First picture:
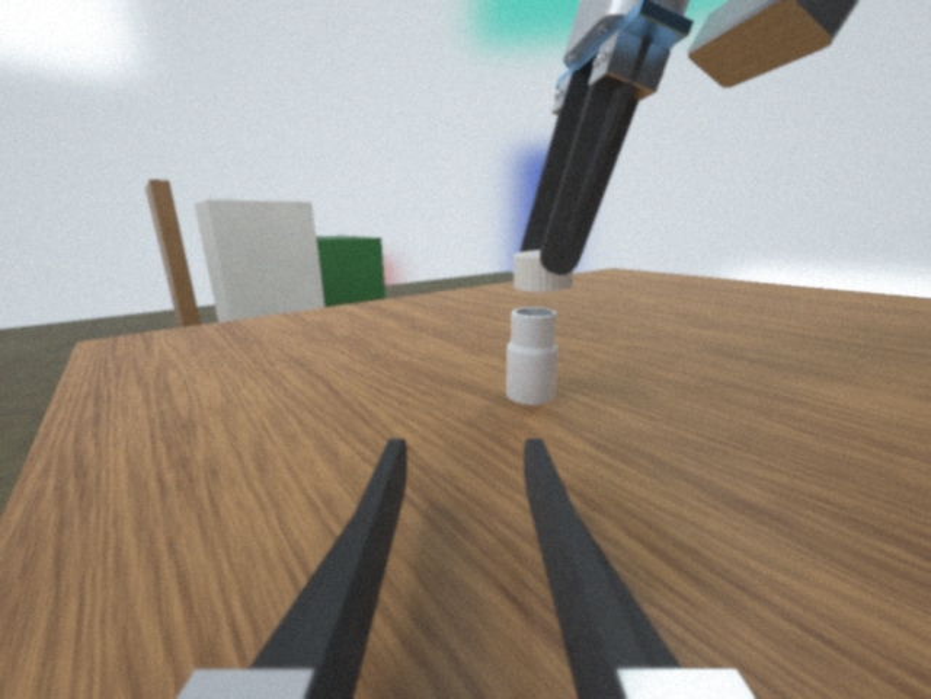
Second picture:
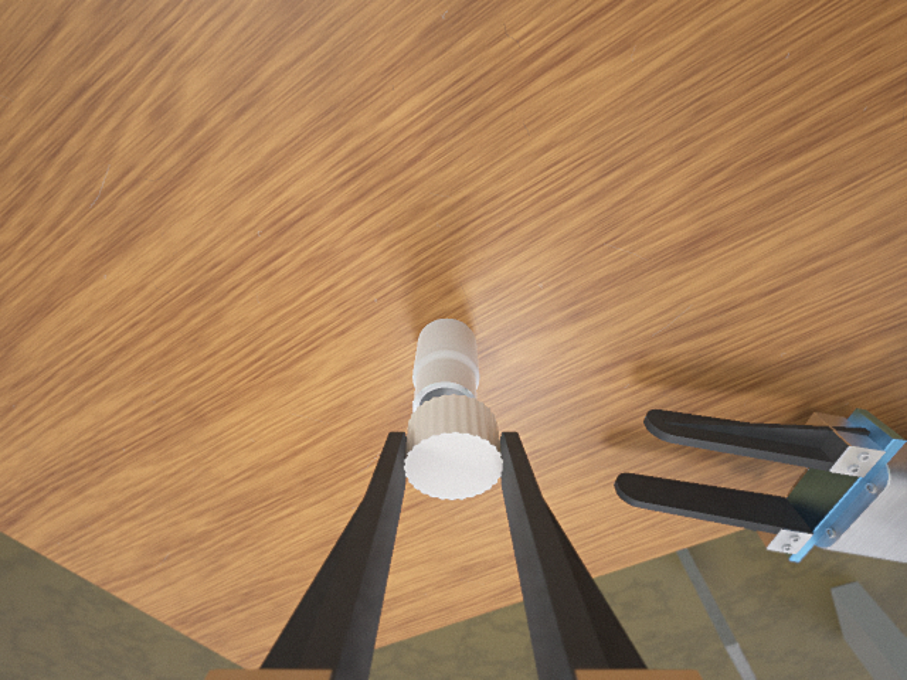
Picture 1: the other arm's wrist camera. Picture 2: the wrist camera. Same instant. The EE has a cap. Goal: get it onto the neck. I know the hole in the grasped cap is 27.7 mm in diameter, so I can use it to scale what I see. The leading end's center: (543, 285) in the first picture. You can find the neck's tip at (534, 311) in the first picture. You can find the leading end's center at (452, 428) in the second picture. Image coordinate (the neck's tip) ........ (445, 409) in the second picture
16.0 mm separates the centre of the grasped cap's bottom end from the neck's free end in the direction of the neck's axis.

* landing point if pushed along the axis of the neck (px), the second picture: (452, 402)

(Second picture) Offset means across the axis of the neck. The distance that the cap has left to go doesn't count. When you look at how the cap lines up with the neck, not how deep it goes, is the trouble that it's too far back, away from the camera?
No

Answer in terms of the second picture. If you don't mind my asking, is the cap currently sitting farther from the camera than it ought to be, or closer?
closer
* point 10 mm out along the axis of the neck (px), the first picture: (535, 295)

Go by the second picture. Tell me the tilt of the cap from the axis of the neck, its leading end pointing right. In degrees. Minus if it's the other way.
-1
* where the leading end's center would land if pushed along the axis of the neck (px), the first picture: (541, 312)
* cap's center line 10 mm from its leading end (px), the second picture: (453, 449)
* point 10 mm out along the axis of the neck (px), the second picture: (444, 425)
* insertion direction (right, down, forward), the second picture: [0.00, -0.49, 0.87]
